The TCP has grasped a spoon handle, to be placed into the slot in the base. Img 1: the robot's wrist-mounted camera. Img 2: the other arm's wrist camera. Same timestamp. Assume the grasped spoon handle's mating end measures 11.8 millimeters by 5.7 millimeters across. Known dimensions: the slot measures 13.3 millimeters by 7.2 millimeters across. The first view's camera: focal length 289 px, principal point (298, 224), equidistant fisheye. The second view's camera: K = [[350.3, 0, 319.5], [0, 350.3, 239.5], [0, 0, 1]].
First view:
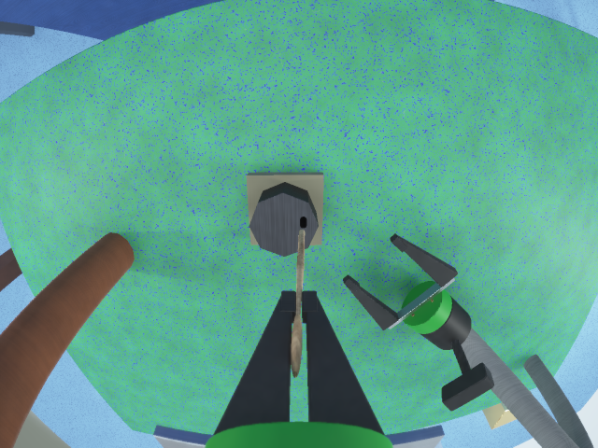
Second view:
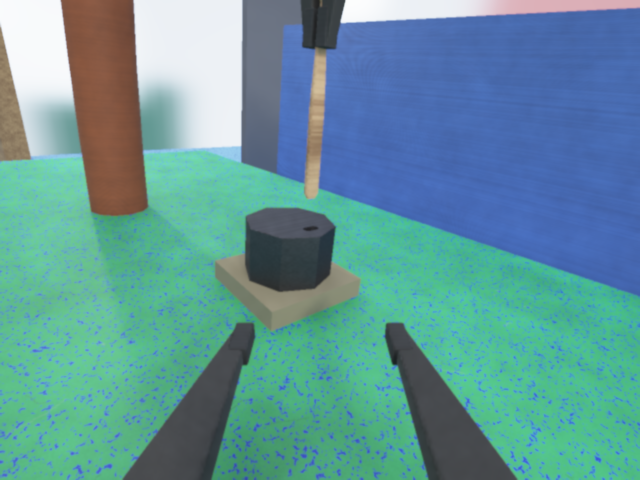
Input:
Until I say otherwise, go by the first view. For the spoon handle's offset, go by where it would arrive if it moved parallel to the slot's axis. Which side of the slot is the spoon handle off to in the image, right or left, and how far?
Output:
Left, 1.8 mm

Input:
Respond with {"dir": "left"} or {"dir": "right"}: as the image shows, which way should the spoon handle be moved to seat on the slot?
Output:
{"dir": "right"}

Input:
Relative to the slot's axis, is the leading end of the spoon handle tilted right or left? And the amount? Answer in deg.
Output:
Right, 2 deg

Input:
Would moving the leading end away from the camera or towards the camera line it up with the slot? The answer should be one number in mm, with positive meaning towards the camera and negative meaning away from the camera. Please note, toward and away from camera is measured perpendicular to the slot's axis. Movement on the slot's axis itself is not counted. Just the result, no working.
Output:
1.4
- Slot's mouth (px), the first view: (303, 222)
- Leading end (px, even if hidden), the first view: (301, 233)
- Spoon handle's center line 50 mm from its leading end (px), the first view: (300, 258)
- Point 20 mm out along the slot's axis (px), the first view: (303, 230)
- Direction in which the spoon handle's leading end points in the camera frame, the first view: [0.03, -0.38, 0.92]
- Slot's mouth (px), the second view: (310, 228)
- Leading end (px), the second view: (310, 198)
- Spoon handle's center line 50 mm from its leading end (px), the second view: (315, 128)
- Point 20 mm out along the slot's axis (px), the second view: (313, 203)
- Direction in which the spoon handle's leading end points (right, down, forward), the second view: [-0.08, 0.92, 0.37]
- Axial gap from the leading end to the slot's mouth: 24.2 mm
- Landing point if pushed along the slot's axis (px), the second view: (307, 228)
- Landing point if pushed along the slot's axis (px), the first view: (301, 223)
